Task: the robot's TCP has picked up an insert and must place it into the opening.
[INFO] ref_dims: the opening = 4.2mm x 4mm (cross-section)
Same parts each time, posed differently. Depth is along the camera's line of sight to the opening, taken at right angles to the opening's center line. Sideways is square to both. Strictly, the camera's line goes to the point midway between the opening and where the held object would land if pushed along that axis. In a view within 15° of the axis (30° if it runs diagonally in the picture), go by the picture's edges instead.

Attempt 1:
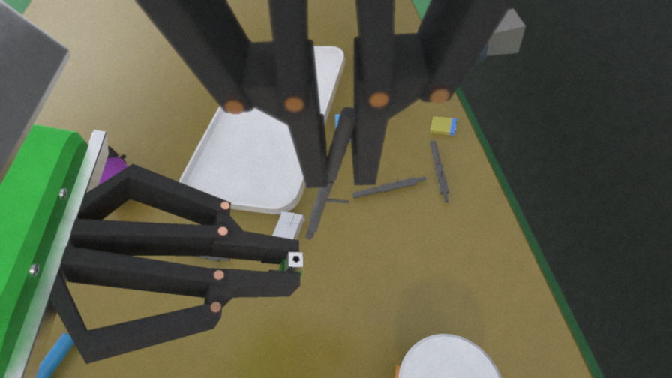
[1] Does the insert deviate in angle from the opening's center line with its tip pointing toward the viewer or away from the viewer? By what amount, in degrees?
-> Toward, 4°
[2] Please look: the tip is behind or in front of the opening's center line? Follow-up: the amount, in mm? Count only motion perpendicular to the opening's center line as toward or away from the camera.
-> In front, 2 mm
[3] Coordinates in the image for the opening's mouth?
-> x=296, y=258
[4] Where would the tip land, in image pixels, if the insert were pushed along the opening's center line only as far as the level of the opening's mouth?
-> x=296, y=261
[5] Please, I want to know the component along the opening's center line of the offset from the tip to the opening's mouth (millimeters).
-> 30 mm

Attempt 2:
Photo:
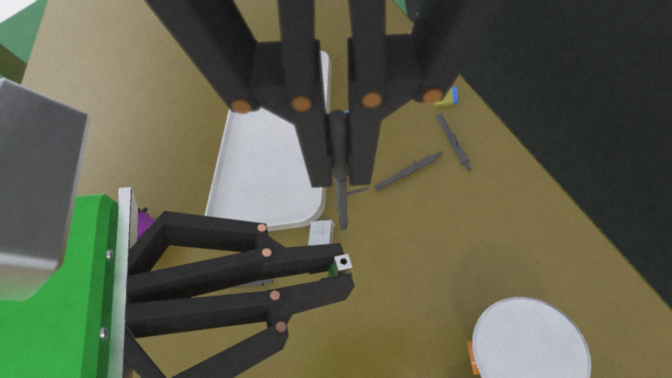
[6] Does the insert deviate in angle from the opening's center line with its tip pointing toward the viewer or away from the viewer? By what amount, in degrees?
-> Away, 5°
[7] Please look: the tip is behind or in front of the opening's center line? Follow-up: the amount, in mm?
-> Behind, 3 mm
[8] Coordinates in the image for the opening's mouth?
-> x=343, y=261
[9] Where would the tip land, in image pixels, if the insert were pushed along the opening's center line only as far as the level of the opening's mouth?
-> x=336, y=254
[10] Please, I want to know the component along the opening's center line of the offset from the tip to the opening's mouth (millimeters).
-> 28 mm

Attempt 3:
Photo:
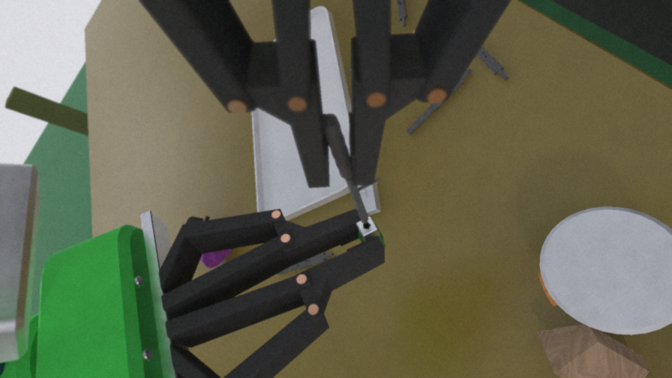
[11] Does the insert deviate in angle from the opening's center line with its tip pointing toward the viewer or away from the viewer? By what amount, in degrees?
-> 0°
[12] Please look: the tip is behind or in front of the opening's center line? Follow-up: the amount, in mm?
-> 0 mm
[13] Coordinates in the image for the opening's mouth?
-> x=366, y=225
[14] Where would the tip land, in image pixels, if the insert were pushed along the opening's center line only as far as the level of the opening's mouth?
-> x=366, y=225
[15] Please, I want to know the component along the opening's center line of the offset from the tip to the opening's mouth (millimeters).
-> 6 mm

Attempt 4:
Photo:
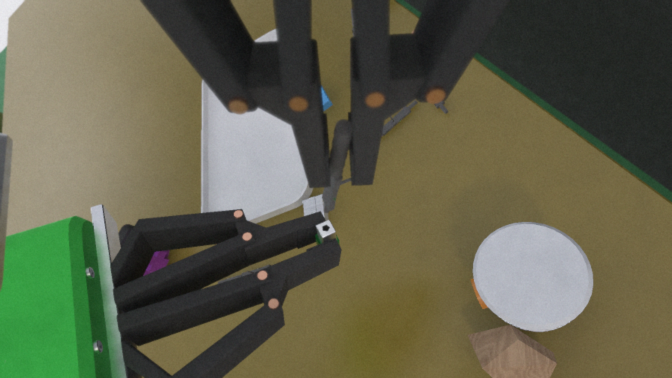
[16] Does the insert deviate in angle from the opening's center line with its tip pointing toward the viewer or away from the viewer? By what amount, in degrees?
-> Away, 12°
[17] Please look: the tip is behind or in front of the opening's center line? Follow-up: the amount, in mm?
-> 0 mm
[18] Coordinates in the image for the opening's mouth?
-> x=325, y=228
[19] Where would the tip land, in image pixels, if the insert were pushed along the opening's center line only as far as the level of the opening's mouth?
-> x=328, y=227
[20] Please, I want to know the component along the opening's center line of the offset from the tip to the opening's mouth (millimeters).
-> 18 mm

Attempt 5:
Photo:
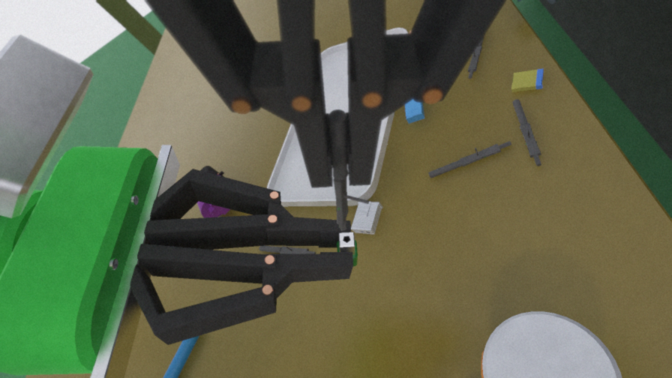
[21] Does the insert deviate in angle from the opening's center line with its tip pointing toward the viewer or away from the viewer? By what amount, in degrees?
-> 0°
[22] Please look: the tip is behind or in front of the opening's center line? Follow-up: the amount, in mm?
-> In front, 3 mm
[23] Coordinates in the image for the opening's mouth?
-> x=346, y=239
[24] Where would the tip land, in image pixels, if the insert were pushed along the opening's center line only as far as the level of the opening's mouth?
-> x=344, y=244
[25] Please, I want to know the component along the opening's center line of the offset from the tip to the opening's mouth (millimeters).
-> 18 mm

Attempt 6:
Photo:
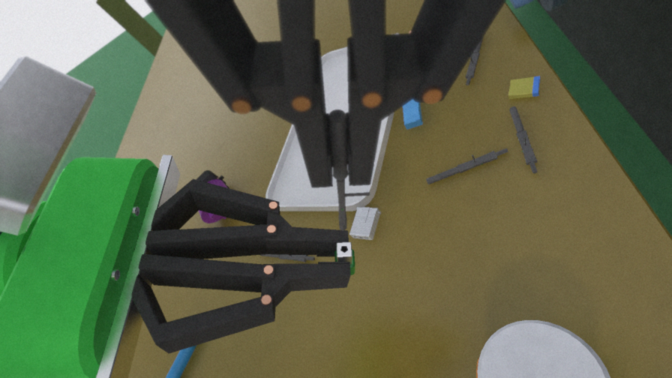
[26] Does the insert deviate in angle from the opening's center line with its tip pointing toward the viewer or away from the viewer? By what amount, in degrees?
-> 0°
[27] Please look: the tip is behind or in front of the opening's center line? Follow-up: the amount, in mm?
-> 0 mm
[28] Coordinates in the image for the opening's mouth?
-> x=344, y=249
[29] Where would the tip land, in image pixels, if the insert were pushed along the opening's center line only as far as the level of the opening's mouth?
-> x=344, y=249
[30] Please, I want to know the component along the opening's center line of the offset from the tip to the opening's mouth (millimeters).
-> 24 mm

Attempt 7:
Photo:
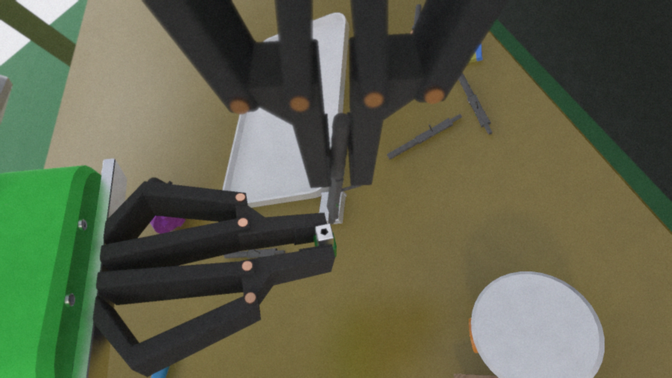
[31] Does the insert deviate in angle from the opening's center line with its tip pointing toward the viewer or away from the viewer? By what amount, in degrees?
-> Away, 3°
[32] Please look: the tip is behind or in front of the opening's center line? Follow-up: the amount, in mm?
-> Behind, 1 mm
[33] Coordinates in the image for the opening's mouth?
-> x=324, y=231
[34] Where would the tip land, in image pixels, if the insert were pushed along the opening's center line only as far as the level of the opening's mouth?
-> x=331, y=230
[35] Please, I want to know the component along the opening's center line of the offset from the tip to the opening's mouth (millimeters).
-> 9 mm

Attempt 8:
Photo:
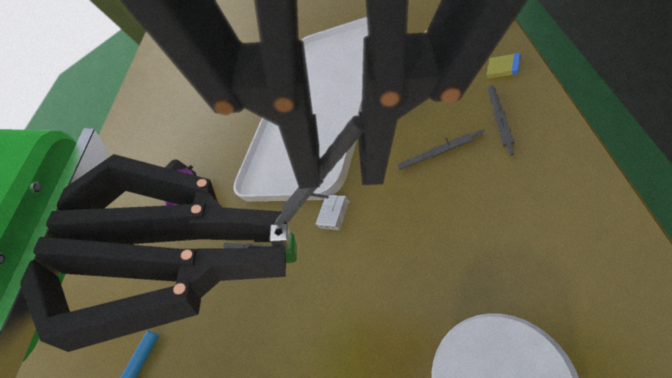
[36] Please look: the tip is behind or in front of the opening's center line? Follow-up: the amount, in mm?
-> Behind, 3 mm
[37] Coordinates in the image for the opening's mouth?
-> x=278, y=231
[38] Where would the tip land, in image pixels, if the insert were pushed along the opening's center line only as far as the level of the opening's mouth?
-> x=278, y=224
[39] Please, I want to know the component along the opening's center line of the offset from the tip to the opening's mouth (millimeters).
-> 1 mm
